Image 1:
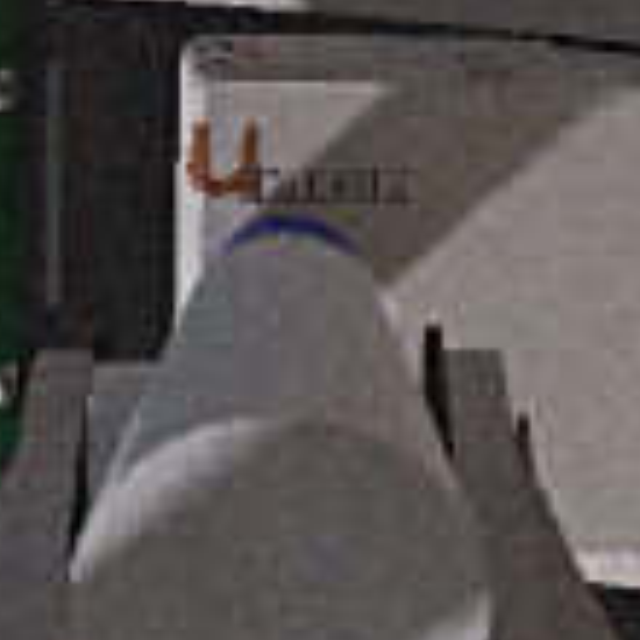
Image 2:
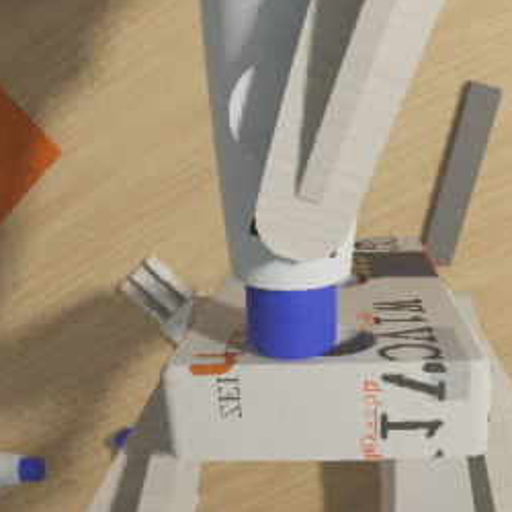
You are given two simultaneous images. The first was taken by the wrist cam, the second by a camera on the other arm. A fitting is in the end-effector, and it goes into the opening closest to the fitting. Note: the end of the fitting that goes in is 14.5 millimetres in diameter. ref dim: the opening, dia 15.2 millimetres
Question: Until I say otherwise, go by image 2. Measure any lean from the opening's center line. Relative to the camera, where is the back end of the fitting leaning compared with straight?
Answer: Toward the camera
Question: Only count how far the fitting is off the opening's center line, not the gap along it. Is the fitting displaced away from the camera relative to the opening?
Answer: No
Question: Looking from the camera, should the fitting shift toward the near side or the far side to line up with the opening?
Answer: Far side
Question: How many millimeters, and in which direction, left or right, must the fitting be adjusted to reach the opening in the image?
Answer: 6.2 mm, right
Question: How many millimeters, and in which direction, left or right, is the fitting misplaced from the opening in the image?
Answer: 6.2 mm, left
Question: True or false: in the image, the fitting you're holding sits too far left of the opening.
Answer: True
